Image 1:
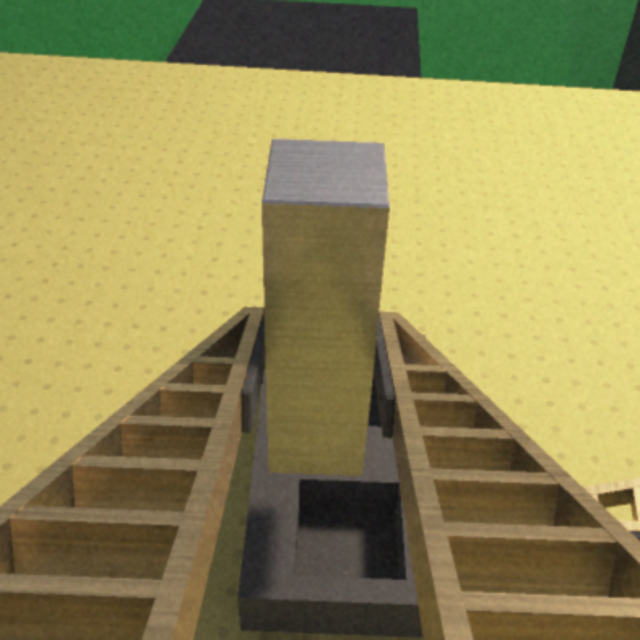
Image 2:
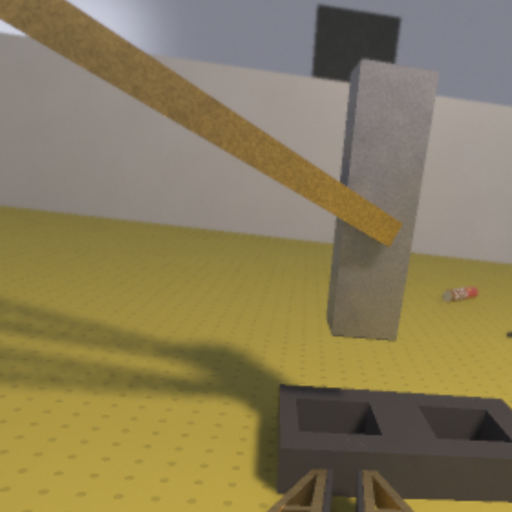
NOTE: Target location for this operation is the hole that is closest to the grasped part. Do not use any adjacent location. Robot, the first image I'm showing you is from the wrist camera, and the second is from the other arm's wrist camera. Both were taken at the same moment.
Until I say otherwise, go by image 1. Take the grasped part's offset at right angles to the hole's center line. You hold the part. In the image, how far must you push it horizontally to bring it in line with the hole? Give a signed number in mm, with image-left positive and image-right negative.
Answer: -9 mm

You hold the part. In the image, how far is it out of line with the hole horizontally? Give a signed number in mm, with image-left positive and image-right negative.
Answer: +9 mm

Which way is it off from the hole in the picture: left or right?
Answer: Left

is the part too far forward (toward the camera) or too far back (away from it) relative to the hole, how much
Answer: too far back, 5 mm
